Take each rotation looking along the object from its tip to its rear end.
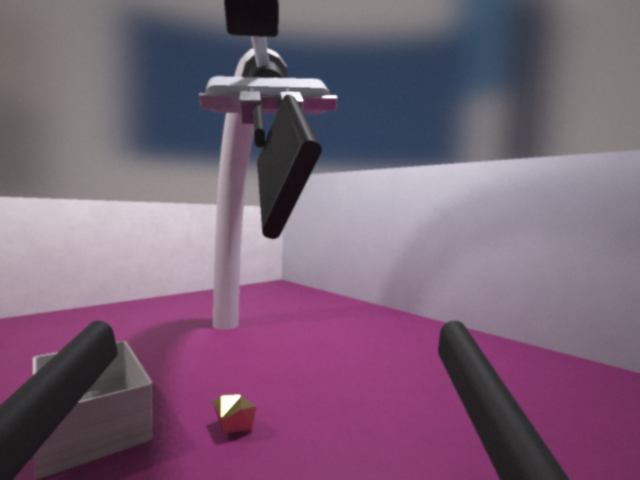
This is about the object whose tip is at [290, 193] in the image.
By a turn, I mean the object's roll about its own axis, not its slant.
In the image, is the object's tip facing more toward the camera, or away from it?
Toward
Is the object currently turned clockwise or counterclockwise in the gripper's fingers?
Clockwise
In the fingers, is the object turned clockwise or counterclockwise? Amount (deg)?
Clockwise, 24°
